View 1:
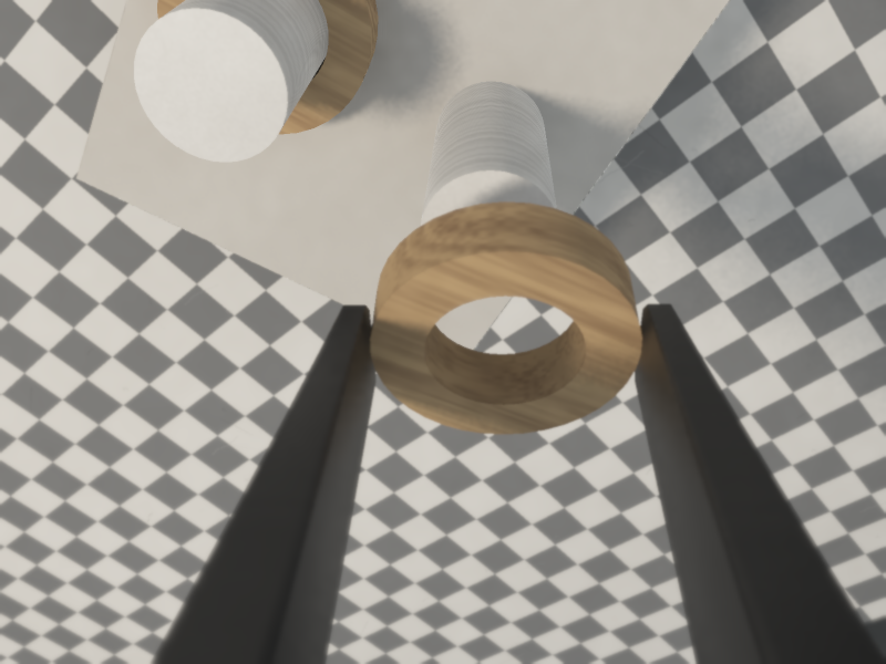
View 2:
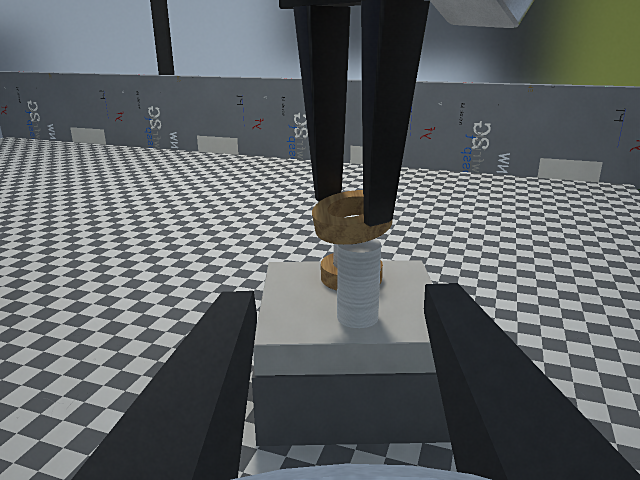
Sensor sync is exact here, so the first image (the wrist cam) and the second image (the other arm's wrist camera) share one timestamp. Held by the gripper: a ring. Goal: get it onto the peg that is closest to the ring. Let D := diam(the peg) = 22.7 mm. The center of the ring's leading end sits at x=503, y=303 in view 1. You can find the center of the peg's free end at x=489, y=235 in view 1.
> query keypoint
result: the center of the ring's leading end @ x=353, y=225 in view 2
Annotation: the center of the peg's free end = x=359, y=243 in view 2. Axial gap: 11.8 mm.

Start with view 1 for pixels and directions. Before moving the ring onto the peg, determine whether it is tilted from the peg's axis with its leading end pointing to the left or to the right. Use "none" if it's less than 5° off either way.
none
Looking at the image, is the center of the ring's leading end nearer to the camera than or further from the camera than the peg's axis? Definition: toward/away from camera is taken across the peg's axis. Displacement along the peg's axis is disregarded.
Further
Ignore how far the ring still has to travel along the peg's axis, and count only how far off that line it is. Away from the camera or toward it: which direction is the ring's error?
Away from the camera.
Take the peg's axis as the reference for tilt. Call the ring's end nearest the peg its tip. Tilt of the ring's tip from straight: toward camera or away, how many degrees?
Toward, 11°
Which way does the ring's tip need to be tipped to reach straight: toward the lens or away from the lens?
Away from the lens, by 11°.
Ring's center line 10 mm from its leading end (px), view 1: x=504, y=351
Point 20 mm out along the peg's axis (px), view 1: x=489, y=302
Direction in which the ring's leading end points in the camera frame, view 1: [0.04, -0.73, 0.68]
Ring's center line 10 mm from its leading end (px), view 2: x=350, y=207
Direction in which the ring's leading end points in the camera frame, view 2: [0.16, 0.88, 0.46]
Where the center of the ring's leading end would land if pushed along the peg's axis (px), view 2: x=353, y=247
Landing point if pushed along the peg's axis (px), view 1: x=502, y=264
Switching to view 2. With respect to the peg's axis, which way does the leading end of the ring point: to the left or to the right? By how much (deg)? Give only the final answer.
Right, 9°
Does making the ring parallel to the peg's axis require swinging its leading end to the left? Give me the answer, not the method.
Yes
